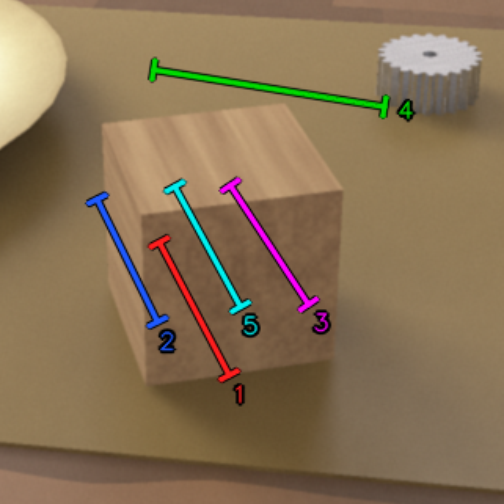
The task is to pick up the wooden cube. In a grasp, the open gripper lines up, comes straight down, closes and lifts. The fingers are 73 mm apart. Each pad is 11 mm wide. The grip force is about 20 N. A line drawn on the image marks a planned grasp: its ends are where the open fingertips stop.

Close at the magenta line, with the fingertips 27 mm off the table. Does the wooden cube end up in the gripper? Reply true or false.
true
